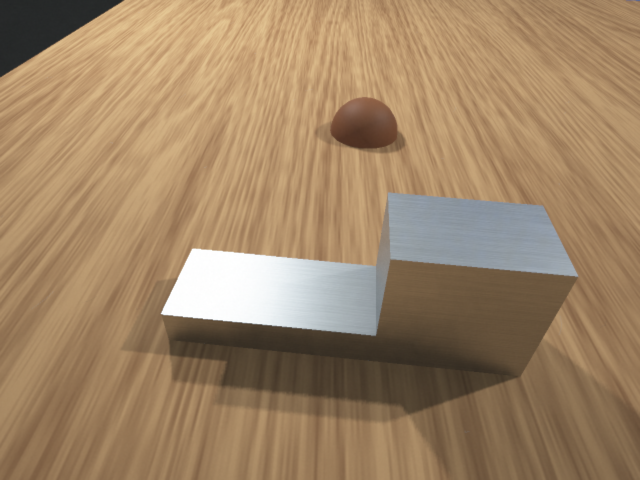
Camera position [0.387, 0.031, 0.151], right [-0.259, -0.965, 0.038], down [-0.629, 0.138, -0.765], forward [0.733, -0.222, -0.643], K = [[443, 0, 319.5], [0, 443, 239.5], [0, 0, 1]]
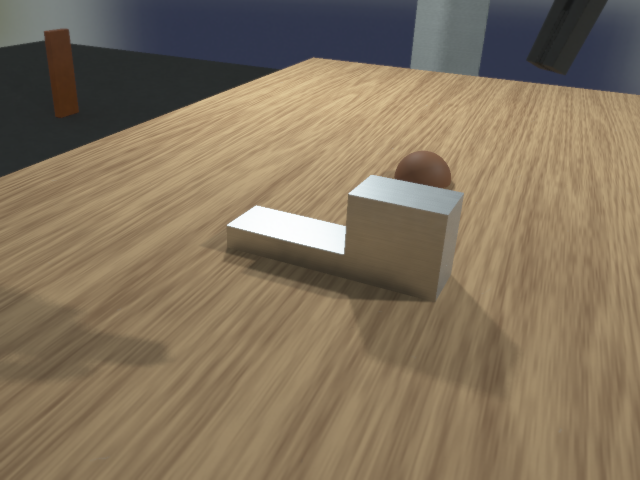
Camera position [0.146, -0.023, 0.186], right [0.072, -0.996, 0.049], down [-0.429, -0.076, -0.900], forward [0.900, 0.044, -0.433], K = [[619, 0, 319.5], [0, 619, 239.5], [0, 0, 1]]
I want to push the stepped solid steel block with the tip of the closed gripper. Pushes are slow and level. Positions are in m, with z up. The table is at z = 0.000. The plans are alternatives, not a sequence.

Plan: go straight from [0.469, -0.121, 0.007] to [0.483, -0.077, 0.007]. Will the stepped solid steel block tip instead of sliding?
No.

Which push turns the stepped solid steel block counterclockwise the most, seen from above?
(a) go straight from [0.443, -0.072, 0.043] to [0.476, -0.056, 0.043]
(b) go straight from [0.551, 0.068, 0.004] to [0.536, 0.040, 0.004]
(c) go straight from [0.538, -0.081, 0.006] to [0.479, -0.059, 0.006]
(a)

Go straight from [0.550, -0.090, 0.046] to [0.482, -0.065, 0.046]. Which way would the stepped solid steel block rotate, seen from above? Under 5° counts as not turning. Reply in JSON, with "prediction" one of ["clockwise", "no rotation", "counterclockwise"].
{"prediction": "clockwise"}

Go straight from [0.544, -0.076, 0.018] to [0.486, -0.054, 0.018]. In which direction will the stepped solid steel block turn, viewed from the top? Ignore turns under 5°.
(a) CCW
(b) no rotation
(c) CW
c
